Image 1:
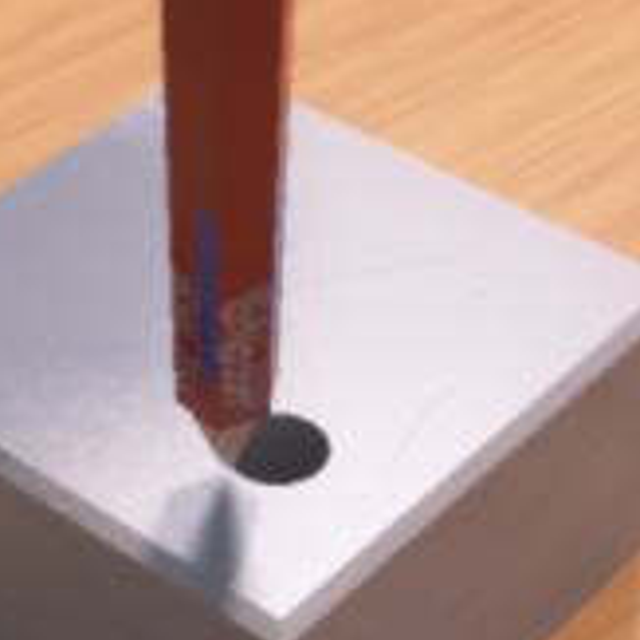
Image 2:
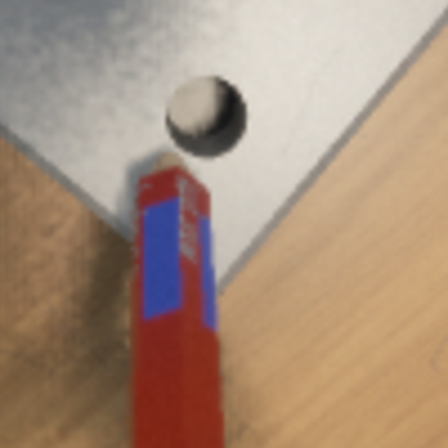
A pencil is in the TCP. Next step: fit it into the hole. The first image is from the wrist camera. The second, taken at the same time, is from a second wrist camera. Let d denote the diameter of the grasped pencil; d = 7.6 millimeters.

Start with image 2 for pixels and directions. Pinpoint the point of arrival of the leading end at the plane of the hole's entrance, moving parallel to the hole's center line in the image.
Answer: [169, 147]

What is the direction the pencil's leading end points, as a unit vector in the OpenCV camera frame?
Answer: [-0.01, -0.56, 0.83]

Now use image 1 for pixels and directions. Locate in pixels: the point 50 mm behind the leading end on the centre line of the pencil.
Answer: [228, 32]

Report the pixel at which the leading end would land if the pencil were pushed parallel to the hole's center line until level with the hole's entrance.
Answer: [226, 475]

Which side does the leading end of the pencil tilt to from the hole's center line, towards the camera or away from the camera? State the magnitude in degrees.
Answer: Away, 20°

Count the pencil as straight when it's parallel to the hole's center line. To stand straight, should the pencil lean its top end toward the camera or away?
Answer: away

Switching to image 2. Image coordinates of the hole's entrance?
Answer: [206, 117]

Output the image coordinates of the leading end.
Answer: [169, 148]

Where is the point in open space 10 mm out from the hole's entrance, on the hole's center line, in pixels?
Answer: [209, 124]

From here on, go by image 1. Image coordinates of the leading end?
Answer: [226, 464]

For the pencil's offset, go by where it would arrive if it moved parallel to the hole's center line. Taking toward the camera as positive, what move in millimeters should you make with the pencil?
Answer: -3.0 mm

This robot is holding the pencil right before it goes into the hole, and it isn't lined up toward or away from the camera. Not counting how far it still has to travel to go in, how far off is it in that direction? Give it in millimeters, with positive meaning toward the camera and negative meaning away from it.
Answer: +3.0 mm

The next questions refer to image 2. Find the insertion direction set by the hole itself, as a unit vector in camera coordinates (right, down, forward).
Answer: [-0.01, -0.24, 0.97]

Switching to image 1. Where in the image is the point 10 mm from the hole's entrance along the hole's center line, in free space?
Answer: [278, 343]

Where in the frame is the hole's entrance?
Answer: [276, 448]

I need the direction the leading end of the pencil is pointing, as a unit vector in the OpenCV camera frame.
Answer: [0.03, 0.44, 0.90]

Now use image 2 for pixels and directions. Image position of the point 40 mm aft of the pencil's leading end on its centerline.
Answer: [173, 363]

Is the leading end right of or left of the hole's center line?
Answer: Left

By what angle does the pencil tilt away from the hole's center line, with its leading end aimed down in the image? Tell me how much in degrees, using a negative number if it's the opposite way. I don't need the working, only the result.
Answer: -20

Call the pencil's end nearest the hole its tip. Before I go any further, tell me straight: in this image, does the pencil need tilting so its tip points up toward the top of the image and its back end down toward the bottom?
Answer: No
